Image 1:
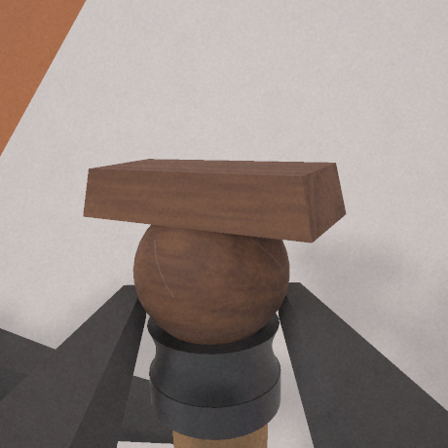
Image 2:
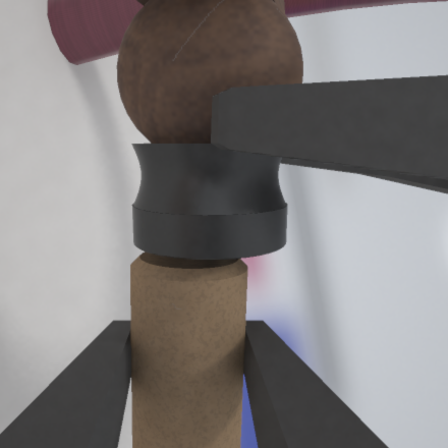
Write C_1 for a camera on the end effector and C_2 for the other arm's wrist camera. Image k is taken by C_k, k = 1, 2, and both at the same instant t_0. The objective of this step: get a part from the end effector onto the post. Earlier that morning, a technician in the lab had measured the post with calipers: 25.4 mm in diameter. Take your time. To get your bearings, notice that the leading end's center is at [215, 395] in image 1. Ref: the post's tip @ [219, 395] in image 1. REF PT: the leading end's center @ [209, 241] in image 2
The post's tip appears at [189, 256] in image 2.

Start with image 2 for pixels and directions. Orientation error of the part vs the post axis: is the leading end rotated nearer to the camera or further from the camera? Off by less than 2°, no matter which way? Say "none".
none
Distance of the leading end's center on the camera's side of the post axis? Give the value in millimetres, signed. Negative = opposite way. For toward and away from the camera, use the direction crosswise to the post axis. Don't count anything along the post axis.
-0.2
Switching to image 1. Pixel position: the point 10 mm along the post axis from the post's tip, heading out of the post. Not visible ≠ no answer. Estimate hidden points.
[218, 362]
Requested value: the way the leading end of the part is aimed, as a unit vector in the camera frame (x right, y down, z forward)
[0.04, 0.98, 0.22]
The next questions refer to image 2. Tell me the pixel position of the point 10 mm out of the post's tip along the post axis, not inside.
[190, 210]
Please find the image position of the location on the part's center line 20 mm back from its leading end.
[209, 146]
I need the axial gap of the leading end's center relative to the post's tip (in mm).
3.4
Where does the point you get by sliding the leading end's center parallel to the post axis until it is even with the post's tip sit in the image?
[209, 256]
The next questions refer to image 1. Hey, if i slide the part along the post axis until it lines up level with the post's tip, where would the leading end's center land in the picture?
[215, 406]
